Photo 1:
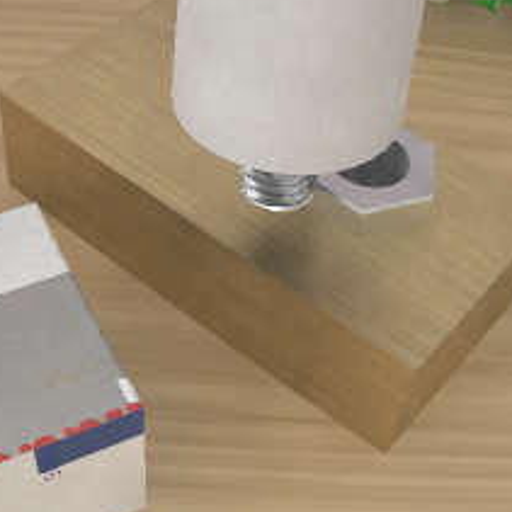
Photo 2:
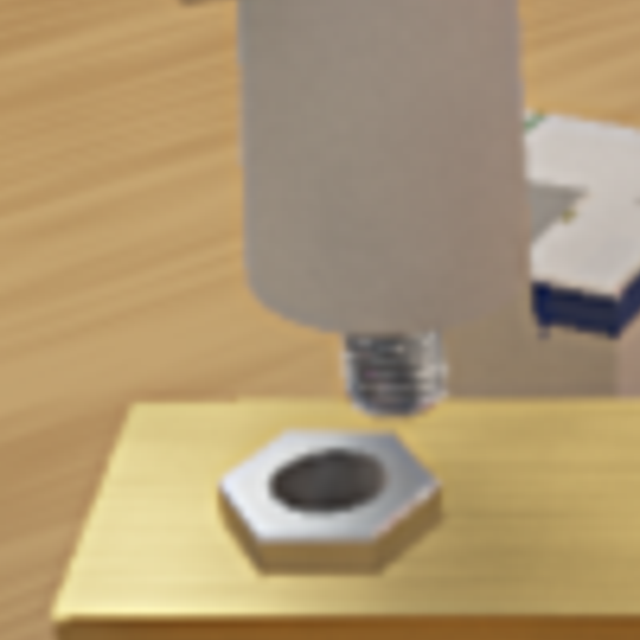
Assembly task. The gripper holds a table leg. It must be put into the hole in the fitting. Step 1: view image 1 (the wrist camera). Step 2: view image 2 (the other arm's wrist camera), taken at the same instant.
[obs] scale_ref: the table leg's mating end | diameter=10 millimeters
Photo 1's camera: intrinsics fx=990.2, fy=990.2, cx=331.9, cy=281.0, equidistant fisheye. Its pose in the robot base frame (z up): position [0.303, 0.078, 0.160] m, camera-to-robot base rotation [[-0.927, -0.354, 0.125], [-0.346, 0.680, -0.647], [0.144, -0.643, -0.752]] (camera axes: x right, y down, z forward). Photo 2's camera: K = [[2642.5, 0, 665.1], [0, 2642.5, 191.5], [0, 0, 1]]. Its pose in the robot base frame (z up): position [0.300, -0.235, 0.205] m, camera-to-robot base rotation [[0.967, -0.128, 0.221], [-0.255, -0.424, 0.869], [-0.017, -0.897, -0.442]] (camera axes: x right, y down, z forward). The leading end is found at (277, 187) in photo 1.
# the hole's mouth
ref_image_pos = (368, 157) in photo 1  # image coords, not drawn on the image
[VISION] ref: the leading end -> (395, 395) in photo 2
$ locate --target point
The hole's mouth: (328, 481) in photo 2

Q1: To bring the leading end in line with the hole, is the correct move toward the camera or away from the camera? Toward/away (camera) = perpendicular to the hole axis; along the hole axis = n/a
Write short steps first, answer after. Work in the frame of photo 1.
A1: Photo 1: leading end at (277, 187), hole at (368, 157)
Photo 2: leading end at (395, 395), hole at (328, 481)
Let g be the gap along the axis, d the offset away from photo 1's camera, and s the offset to the right in photo 1
s ≈ -11.1 mm
In photo 1 it looks -6.3 mm out along the axis: 0.75 g + 0.66 d + 0.04 s = -6.3
In photo 2 it looks 7.7 mm out along the axis: 0.85 g - 0.5 d - 0.17 s = 7.7
Solving: g = 1.0 mm, d = -10.0 mm
Final answer: away
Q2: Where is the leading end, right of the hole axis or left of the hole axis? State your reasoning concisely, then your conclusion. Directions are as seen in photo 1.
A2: Leading end at (277, 187), hole at (368, 157)
Gap along the axis ≈ 0.9 mm
Pushed straight in, it lands at (276, 192)
Its miss has a component of 84.2 px left
Scale that way ≈ 7.56 px/mm
Offset = 84.2 / 7.56 = 11.1 mm
Final answer: left
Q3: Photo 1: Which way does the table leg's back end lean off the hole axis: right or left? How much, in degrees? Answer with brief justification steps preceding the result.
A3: Leading end at (277, 187)
20 mm back along its center line: (293, 60)
If it were straight, that would be at (295, 63)
The difference has a component of 3.4 px left
At about 8.72 px/mm, that's 3.4 / 8.72 = 0.4 mm
Its back end leans asin(0.4 / 20) = 1° that way, so its leading end points right
Final answer: left, 1 degree
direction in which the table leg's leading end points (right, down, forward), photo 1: [-0.13, 0.66, 0.74]
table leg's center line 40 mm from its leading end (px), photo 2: (379, 24)
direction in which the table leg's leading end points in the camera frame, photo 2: [-0.01, 0.89, 0.45]
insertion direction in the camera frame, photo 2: [0.02, 0.90, 0.44]
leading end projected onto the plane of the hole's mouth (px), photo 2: (395, 403)
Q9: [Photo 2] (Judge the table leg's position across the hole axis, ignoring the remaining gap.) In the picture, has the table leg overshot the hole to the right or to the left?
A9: It has overshot to the right.
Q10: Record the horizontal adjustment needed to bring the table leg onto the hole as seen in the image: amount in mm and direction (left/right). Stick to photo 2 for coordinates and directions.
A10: 7.1 mm left
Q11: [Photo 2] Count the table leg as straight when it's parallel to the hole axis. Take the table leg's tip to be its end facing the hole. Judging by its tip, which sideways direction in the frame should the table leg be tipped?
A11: Right
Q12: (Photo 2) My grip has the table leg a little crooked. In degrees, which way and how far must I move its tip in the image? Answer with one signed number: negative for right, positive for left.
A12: -2°
